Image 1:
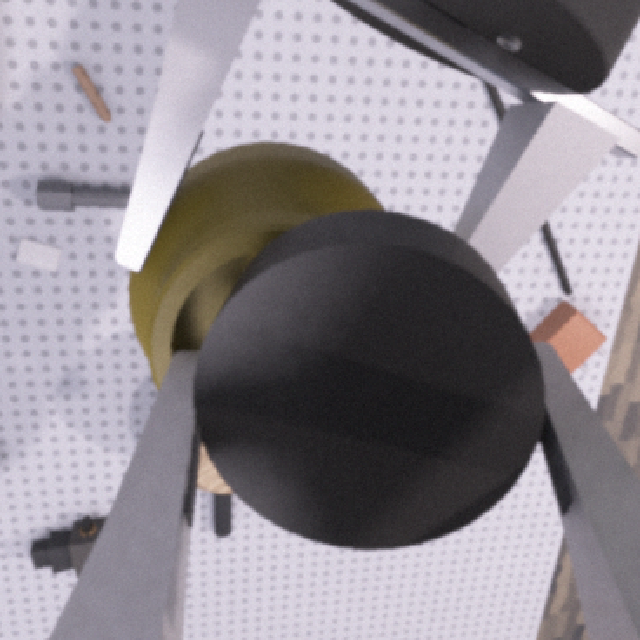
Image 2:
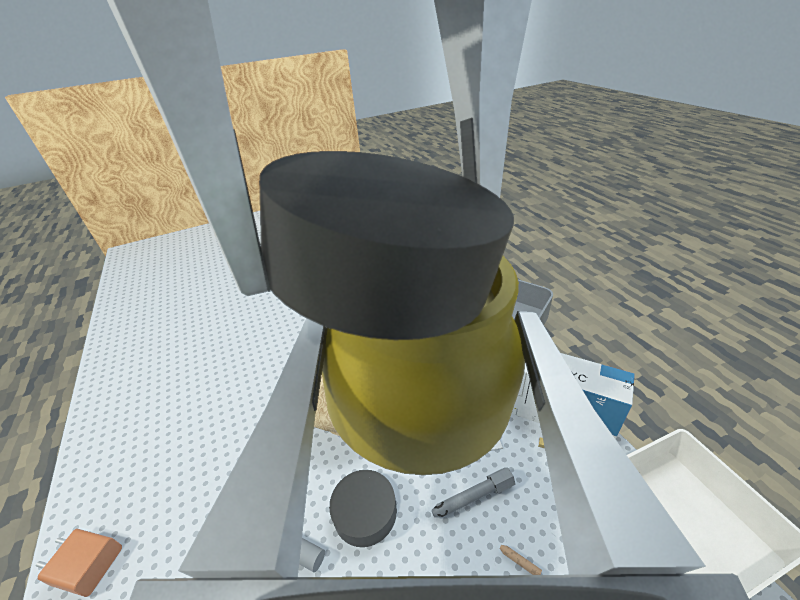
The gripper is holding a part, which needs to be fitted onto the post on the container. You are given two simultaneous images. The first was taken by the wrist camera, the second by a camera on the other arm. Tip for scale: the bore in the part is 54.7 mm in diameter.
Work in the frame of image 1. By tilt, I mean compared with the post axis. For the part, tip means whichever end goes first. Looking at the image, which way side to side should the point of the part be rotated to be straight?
Left
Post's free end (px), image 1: (279, 351)
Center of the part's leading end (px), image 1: (367, 354)
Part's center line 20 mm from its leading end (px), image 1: (365, 405)
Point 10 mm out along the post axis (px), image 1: (281, 373)
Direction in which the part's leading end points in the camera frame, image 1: [0.07, -0.37, 0.93]
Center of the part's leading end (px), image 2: (378, 268)
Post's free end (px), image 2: (427, 269)
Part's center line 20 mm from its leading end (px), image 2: (390, 196)
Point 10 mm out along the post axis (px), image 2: (429, 240)
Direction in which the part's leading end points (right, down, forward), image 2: [-0.17, 0.82, 0.55]
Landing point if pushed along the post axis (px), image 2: (378, 288)
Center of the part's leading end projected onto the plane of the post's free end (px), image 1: (361, 340)
